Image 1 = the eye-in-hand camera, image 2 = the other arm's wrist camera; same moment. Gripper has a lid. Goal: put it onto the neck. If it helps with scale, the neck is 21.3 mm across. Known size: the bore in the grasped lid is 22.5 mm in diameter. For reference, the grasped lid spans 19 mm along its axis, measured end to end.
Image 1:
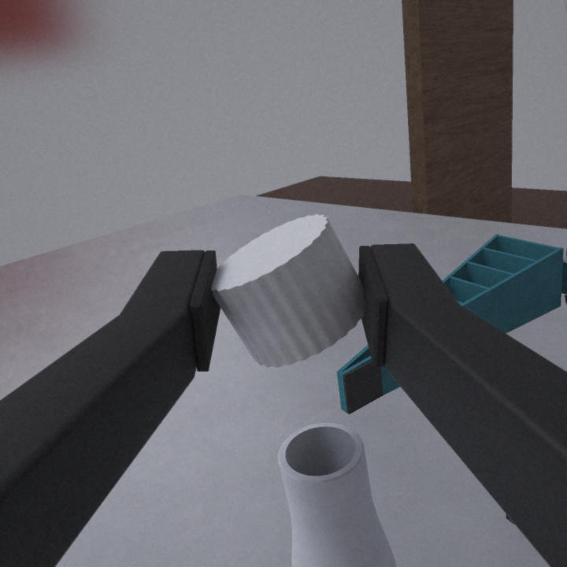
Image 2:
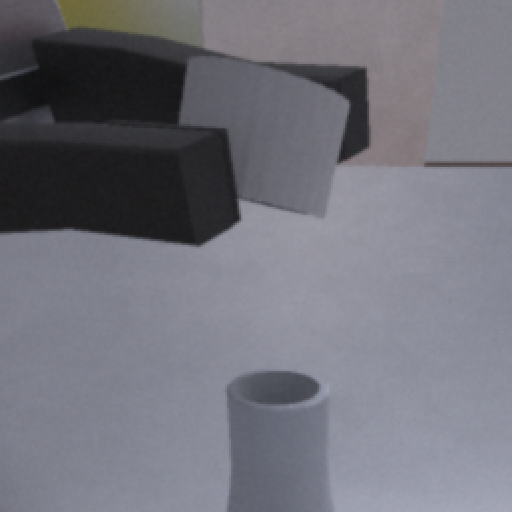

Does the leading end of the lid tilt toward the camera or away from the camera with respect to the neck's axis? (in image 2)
Toward
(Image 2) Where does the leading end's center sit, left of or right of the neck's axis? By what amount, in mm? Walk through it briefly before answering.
Leading end at [248, 200], neck at [278, 387]
Gap along the axis ≈ 36.6 mm
Pushed straight on, it lands at [256, 388]
Its miss has a component of 21.7 px left
Scale that way ≈ 4.86 px/mm
Offset = 21.7 / 4.86 = 4.5 mm
So: Left, 4.5 mm
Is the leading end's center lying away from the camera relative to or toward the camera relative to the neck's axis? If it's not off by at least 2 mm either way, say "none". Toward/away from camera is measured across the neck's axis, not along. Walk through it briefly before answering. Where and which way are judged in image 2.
Image 2: leading end at [248, 200], neck at [278, 387]
Image 1: leading end at [309, 325], neck at [320, 449]
Let g be the gap along the axis, d the offset away from image 2's camera, and s the offset to the right in image 2
s ≈ -4.5 mm
In image 2 it looks 33.0 mm out along the axis: 0.91 g + 0.41 d + 0.01 s = 33.0
In image 1 it looks 2.9 mm across the axis (right is positive): -0.84 d - 0.54 s = 2.9
Solving: g = 36.6 mm, d = -0.6 mm
So: none
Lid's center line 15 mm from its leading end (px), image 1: [275, 266]
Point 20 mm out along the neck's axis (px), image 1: [307, 382]
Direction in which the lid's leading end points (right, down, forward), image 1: [0.48, 0.82, 0.32]
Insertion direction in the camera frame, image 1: [0.18, 0.89, 0.41]
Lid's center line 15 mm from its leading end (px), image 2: [265, 108]
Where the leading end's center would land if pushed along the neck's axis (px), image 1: [334, 457]
